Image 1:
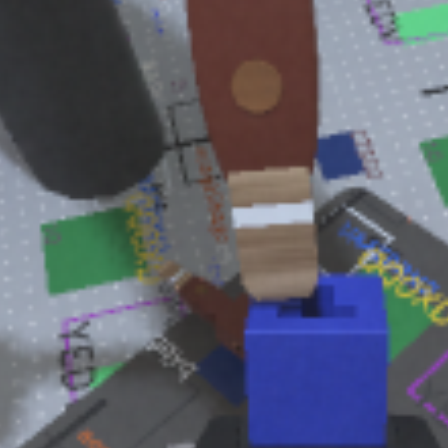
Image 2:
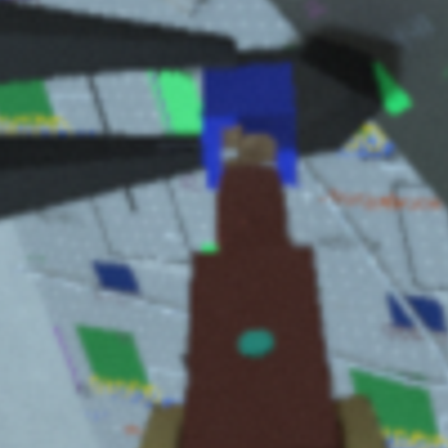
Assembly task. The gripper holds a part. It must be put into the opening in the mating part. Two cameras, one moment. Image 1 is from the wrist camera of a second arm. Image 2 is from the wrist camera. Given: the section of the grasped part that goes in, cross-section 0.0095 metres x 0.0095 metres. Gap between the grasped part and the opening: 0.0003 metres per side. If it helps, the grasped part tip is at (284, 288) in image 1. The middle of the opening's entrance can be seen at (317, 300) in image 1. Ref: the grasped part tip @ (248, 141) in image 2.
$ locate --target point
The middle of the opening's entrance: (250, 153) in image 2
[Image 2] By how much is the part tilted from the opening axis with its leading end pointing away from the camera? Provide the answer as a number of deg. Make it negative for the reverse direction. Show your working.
If it were straight, the part would be seen about 37° from end-on
It's seen about 32° from end-on
Its tail end leans 37 - 32 = 5° towards the camera, so its leading end points away from the camera
Final answer: 5
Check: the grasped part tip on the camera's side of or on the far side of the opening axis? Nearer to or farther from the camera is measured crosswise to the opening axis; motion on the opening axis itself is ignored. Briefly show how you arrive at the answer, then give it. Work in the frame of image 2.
Image 2: leading end at (248, 141), opening at (250, 153)
Image 1: leading end at (284, 288), opening at (317, 300)
Let g be the gap along the axis, d the offset away from image 2's camera, and s the offset to the right in image 2
s ≈ -0.2 mm
In image 2 it looks -2.3 mm out along the axis: 0.61 g + 0.8 d = -2.3
In image 1 it looks 1.6 mm out along the axis: 0.91 g - 0.02 d + 0.41 s = 1.6
Solving: g = 1.8 mm, d = -4.2 mm
Final answer: camera's side
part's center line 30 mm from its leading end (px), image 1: (257, 48)
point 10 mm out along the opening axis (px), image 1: (317, 227)
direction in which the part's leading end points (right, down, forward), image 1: [0.09, 0.88, 0.47]
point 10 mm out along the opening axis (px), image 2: (251, 186)
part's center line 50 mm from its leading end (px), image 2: (256, 322)
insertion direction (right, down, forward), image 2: [-0.07, -0.51, 0.86]
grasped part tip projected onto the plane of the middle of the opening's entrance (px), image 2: (248, 135)
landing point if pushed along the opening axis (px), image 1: (285, 300)
